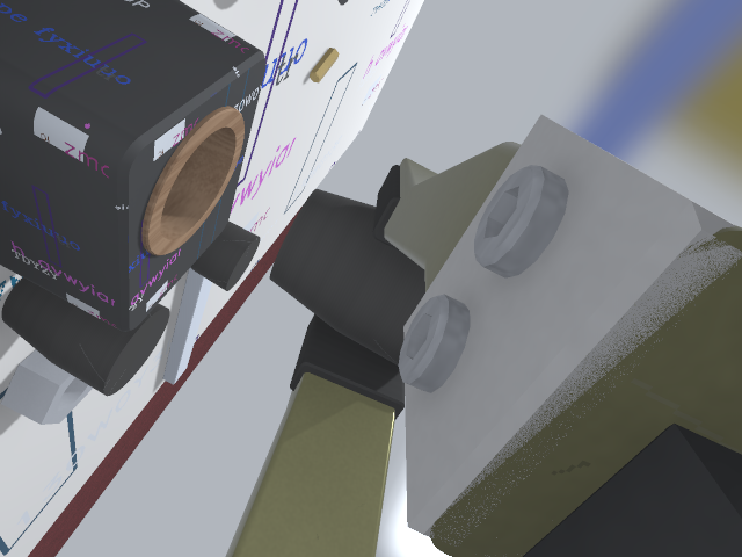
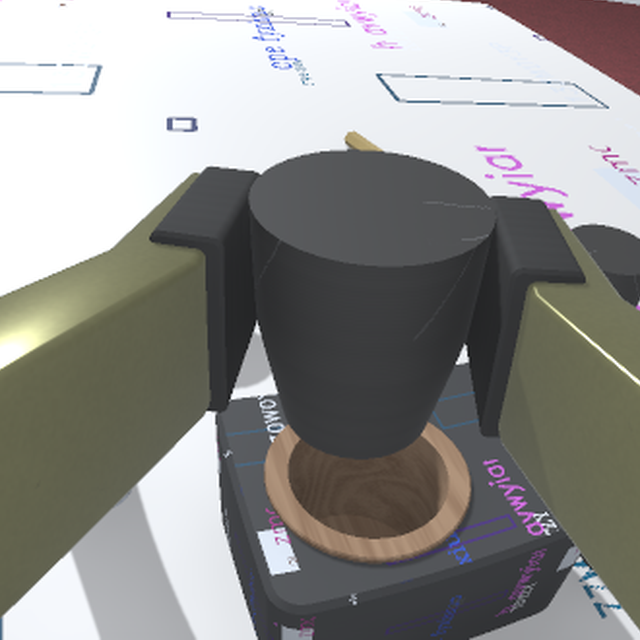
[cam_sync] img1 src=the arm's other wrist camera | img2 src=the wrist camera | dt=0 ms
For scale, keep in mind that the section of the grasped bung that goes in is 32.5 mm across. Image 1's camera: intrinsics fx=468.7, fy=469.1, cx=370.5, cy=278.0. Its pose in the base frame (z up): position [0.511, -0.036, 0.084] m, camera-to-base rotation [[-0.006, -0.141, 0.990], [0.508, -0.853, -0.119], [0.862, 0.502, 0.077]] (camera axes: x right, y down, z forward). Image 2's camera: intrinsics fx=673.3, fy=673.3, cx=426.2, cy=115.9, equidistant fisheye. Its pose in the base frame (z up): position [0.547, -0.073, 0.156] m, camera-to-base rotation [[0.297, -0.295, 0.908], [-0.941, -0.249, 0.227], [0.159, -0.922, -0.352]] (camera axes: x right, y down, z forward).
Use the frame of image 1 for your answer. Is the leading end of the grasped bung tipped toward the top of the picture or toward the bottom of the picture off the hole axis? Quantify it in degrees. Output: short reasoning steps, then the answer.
Leading end at (294, 234)
30 mm back along its center line: (402, 290)
If it were straight, that would be at (399, 296)
The difference has a component of 6.3 px toward the top of the picture
At about 4.03 px/mm, that's 6.3 / 4.03 = 1.6 mm
Its back end leans asin(1.6 / 30) = 3° that way, so its leading end points toward the bottom of the picture
Final answer: 3° down

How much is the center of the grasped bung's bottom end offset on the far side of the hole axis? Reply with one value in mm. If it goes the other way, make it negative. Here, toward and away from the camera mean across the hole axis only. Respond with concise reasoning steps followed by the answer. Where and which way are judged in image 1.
Image 1: leading end at (294, 234), hole at (200, 185)
Image 2: leading end at (356, 405), hole at (369, 473)
Let g be the gap along the axis, d the offset away from image 1's camera, and s the offset downward in image 1
s ≈ -1.1 mm
In image 1 it looks 23.7 mm out along the axis: 0.95 g + 0.31 d = 23.7
In image 2 it looks 11.2 mm out along the axis: 0.62 g + 0.73 d - 0.28 s = 11.2
Solving: g = 27.8 mm, d = -8.7 mm
Final answer: -8.7

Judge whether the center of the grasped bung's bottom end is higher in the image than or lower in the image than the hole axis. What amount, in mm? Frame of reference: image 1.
1.1 mm higher
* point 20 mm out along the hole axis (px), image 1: (268, 225)
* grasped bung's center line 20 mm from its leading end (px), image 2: (363, 313)
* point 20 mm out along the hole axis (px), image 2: (380, 408)
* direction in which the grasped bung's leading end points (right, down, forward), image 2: [-0.11, 0.94, 0.34]
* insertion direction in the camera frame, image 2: [-0.16, 0.92, 0.35]
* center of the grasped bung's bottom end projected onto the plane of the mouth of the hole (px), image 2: (342, 498)
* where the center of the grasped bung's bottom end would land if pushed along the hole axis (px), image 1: (192, 175)
